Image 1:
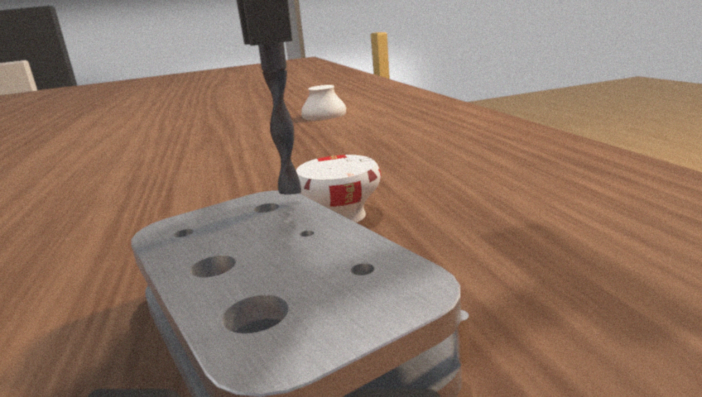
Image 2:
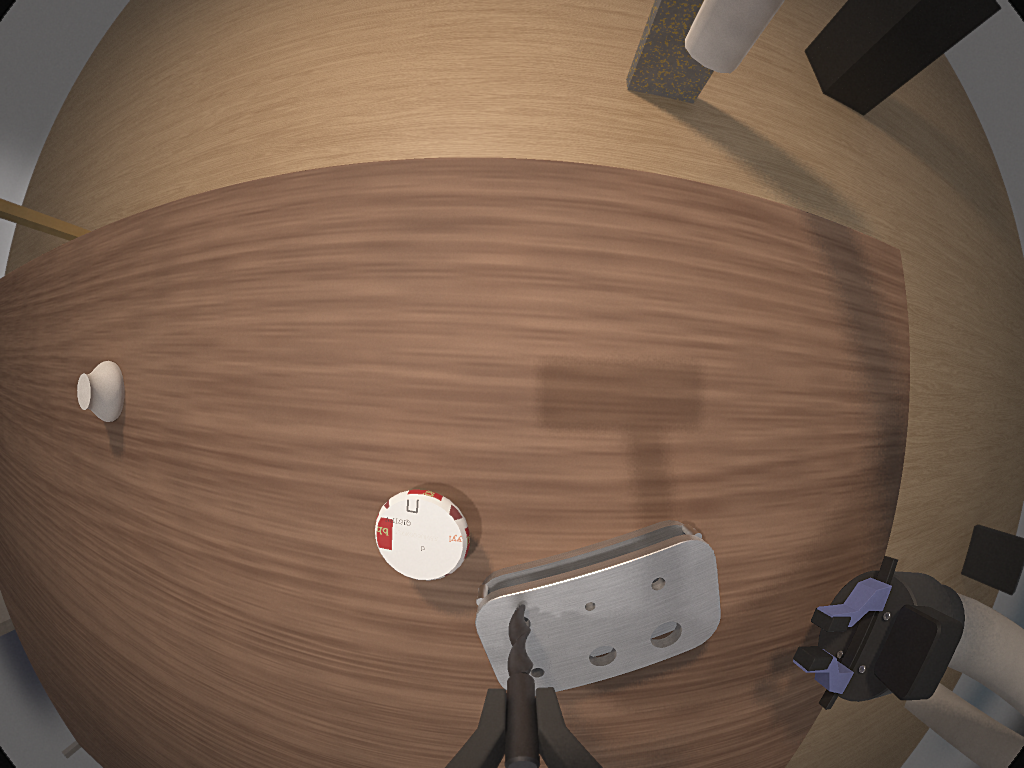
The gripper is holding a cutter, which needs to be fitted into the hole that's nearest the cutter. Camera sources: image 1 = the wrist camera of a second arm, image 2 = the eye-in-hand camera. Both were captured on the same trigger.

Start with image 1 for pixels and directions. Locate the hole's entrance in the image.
x=266, y=207

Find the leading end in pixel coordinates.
x=290, y=192

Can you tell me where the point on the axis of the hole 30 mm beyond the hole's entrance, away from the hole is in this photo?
x=254, y=136

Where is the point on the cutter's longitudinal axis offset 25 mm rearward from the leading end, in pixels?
x=282, y=133

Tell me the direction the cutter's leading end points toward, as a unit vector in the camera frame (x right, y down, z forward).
[0.08, 0.93, 0.36]

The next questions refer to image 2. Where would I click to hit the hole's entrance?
x=519, y=624

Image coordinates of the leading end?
x=519, y=611

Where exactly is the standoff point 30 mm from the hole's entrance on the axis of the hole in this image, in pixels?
x=520, y=663

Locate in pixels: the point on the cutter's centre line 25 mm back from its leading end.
x=519, y=643

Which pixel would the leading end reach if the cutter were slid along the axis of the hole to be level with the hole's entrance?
x=519, y=607

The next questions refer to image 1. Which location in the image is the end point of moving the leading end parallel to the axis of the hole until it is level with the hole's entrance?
x=291, y=202

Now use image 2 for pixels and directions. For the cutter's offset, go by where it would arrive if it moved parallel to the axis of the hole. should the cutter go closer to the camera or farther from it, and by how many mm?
farther from the camera, 10.4 mm

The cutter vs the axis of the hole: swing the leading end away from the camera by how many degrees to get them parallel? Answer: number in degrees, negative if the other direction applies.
-1

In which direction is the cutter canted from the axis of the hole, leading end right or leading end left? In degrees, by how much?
0 degrees

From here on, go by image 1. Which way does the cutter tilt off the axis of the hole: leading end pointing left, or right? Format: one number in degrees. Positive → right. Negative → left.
-1
